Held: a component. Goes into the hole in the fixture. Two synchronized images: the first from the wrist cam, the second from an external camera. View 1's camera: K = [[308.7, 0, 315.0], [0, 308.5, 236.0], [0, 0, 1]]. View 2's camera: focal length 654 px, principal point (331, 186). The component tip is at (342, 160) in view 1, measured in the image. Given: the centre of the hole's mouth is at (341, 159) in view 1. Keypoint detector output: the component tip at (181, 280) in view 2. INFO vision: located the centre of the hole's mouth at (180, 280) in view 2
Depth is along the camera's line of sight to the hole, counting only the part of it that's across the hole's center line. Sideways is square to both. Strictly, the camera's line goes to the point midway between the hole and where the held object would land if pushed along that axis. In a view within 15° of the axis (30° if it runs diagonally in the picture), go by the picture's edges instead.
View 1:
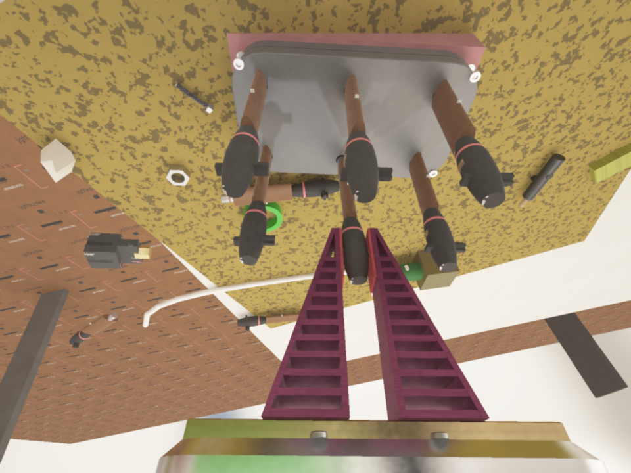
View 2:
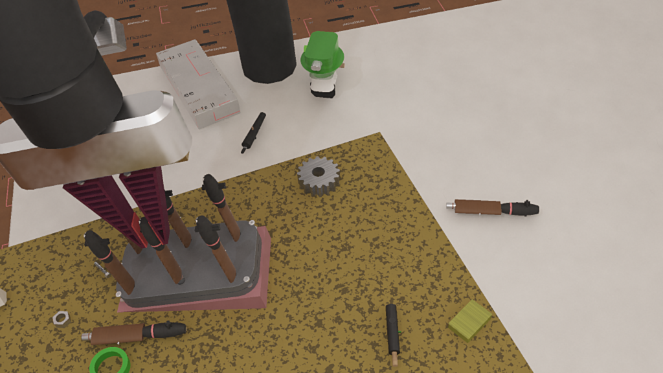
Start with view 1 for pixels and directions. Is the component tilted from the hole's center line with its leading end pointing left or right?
Left
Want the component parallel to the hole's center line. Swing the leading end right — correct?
Yes
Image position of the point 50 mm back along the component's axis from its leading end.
(350, 219)
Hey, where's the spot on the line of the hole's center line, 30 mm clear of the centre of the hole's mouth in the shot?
(344, 192)
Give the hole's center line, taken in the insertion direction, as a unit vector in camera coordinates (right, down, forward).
[0.01, -0.77, 0.64]
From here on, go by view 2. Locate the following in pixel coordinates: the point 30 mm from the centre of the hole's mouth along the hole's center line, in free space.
(167, 261)
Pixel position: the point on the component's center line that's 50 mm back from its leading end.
(160, 247)
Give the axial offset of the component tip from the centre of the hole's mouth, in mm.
0.3 mm
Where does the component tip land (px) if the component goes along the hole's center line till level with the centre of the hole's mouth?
(181, 281)
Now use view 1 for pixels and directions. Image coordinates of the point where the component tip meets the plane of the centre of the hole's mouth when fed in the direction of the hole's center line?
(342, 160)
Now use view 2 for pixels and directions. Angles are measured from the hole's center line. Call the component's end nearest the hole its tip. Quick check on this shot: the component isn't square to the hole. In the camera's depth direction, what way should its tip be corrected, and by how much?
Toward the camera, 2°
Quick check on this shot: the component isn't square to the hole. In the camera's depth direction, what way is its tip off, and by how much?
Away from the camera, 2°
